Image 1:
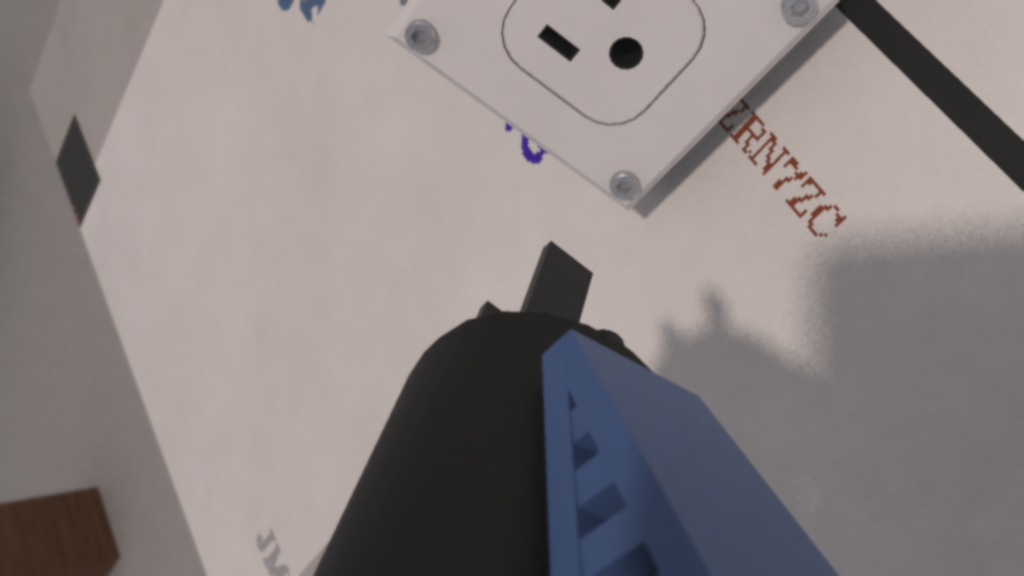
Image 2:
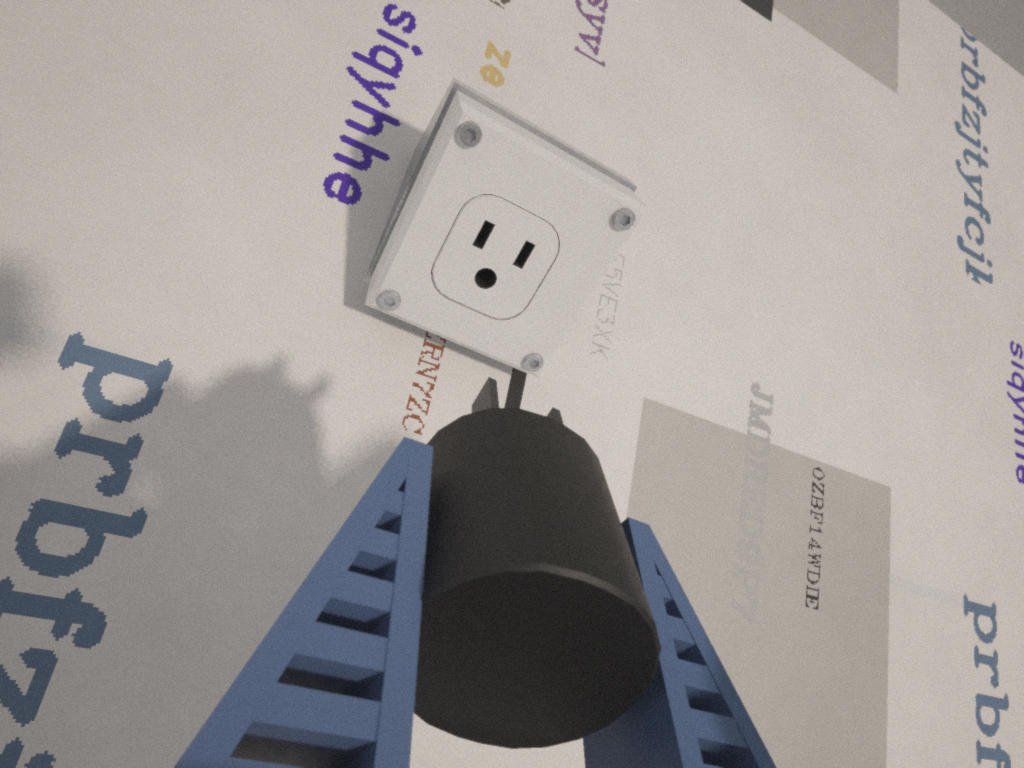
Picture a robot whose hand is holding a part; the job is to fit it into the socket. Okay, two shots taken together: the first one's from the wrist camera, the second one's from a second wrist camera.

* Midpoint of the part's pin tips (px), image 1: [568, 313]
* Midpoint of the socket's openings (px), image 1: [601, 34]
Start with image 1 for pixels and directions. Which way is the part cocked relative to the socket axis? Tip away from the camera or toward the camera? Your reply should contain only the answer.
Toward
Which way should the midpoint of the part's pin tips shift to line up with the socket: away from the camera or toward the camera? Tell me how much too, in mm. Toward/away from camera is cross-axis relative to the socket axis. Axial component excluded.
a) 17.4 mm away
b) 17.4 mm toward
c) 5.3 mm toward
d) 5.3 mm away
c
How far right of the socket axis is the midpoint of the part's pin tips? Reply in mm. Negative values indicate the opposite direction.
1.8
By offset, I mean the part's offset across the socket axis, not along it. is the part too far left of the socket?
no
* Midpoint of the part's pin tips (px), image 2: [501, 429]
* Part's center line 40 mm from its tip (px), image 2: [519, 600]
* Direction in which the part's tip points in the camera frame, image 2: [-0.07, -0.45, 0.89]
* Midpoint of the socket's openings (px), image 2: [495, 260]
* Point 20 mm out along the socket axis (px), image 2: [501, 289]
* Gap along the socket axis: 76.4 mm
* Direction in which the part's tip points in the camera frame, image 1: [0.24, -0.60, 0.76]
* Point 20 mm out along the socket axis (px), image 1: [593, 78]
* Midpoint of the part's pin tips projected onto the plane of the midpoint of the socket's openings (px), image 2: [476, 268]
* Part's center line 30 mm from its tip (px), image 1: [509, 512]
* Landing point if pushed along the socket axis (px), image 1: [606, 62]
